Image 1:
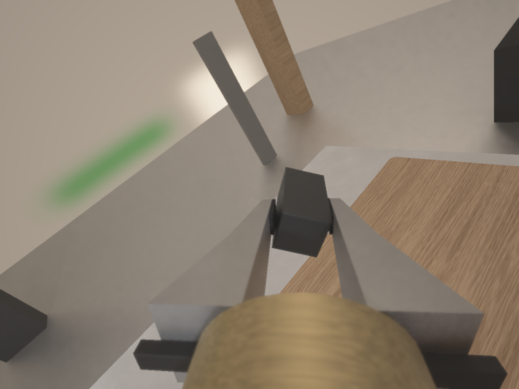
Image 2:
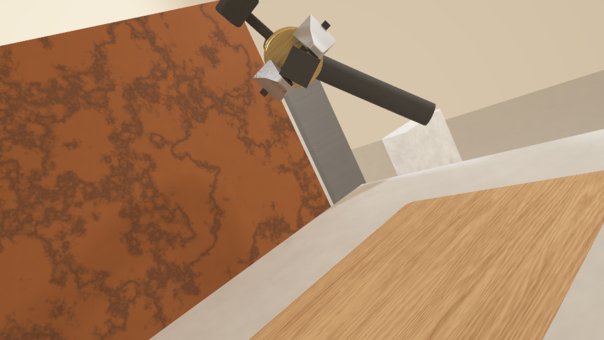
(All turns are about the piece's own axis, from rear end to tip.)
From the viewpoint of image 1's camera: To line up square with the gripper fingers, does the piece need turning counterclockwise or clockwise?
Counterclockwise
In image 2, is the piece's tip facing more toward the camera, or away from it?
Toward
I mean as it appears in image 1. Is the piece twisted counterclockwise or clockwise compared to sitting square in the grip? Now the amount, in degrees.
16.6° clockwise
